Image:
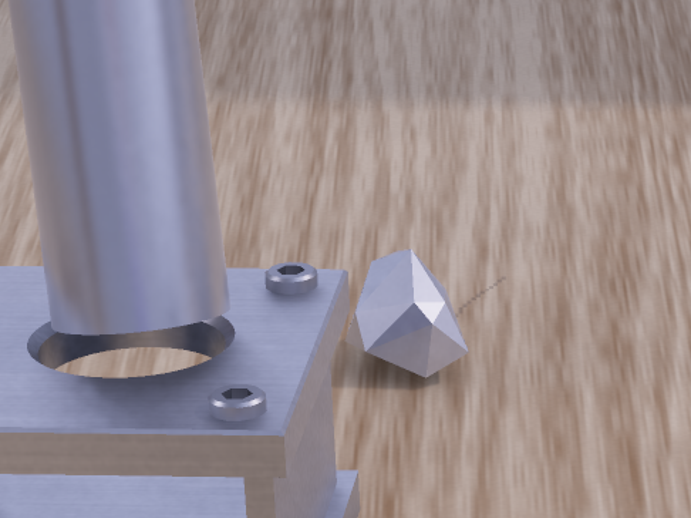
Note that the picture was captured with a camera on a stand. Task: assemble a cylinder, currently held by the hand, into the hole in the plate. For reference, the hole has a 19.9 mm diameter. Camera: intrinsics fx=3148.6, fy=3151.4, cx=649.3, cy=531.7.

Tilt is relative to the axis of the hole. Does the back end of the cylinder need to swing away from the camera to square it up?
No
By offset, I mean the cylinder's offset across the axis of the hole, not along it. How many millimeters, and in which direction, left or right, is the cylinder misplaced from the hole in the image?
1.2 mm, right
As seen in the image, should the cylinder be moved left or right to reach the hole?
Left
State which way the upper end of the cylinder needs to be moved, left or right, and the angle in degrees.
Right, 2 degrees
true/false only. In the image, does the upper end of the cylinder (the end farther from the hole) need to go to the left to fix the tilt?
false
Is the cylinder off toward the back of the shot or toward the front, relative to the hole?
Toward the back
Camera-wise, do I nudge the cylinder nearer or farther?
nearer
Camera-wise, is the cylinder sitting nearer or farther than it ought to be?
farther
